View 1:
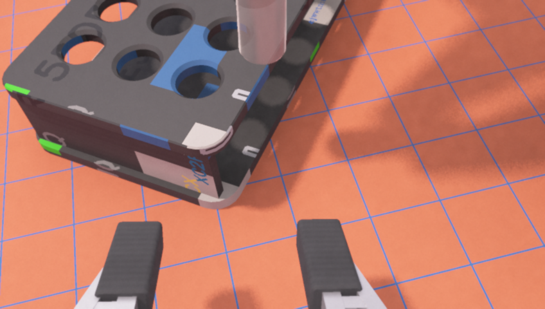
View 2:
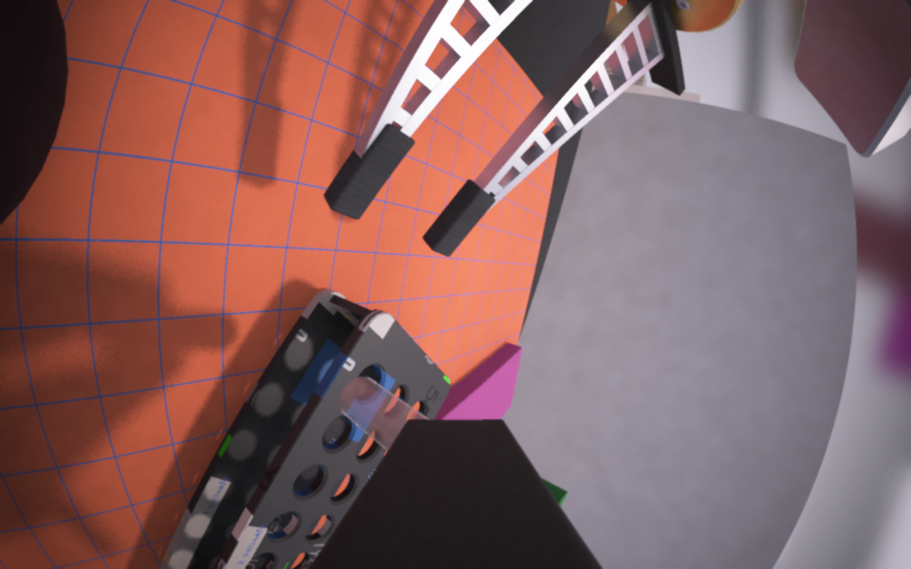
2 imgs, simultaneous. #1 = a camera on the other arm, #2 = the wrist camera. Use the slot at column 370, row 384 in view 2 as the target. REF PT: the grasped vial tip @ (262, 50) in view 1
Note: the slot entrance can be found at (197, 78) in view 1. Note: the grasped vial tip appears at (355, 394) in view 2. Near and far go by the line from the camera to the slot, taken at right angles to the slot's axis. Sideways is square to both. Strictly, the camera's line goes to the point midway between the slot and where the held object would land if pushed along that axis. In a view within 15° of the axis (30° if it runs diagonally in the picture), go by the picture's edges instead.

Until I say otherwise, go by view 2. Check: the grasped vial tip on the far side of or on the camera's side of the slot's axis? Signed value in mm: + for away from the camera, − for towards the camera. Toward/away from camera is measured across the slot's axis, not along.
-17
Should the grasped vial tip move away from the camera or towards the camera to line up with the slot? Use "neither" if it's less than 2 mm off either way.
away
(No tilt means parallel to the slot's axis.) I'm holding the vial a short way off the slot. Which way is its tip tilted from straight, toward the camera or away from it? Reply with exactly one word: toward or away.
away
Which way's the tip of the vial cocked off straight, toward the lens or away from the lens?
Away
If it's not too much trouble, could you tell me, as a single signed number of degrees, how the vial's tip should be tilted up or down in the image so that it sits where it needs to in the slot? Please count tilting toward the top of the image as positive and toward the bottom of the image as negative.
-5°
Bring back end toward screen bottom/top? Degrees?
Toward screen top, 5°
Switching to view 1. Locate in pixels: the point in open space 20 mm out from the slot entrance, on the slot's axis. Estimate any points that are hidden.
(182, 18)
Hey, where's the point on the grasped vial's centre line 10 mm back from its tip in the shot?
(261, 16)
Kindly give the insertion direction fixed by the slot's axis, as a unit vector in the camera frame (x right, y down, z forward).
[0.07, 0.60, 0.80]
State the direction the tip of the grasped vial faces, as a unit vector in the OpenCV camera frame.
[0.00, 0.66, 0.75]
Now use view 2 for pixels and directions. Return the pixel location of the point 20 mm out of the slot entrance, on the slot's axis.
(421, 412)
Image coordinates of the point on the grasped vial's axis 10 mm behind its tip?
(382, 415)
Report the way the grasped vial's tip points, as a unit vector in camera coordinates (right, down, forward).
[-0.77, -0.30, 0.56]
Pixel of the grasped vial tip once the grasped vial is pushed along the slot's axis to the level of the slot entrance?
(329, 377)
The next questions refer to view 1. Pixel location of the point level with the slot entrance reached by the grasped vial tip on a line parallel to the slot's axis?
(265, 81)
